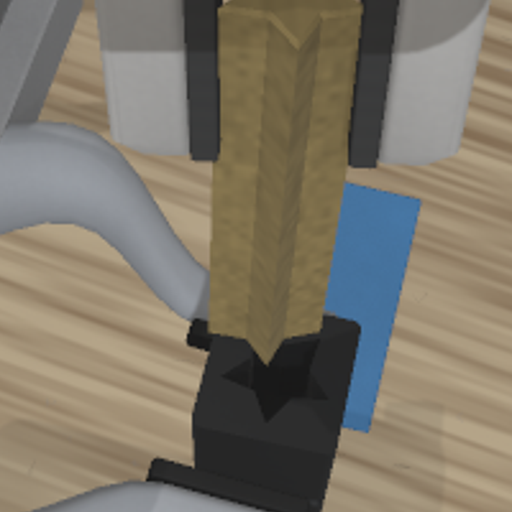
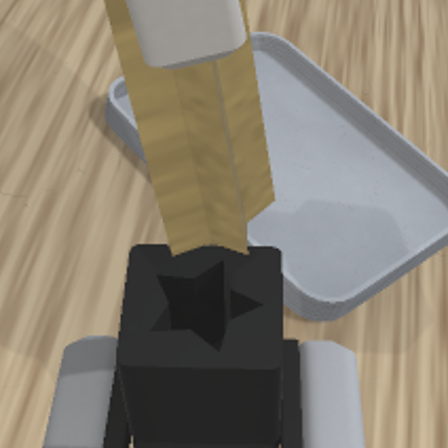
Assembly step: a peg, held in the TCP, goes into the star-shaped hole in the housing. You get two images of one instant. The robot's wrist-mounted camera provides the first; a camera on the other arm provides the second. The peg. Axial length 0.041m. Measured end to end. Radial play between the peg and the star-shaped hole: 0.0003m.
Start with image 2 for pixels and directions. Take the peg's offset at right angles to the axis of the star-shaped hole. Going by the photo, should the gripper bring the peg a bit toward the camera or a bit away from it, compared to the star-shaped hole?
A bit away from the camera, 2.0 mm.
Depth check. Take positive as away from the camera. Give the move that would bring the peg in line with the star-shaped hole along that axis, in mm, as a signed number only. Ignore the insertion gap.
+2.0
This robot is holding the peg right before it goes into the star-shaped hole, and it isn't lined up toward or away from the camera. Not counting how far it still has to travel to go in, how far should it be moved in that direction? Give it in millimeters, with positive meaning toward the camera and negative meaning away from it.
-2.0 mm
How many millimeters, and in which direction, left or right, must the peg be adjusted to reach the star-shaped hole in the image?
1.7 mm, left
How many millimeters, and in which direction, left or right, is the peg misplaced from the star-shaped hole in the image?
1.7 mm, right
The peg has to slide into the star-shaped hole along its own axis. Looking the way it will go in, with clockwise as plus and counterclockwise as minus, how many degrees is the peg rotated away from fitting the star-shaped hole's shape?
-15°
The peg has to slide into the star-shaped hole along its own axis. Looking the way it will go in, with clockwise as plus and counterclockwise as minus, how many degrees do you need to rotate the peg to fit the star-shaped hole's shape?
+15°
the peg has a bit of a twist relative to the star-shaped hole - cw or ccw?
ccw
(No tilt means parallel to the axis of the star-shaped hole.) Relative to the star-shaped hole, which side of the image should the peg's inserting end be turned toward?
Left
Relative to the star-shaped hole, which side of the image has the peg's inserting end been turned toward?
Right
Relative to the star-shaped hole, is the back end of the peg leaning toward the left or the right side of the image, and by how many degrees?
Toward the left side, 7 degrees
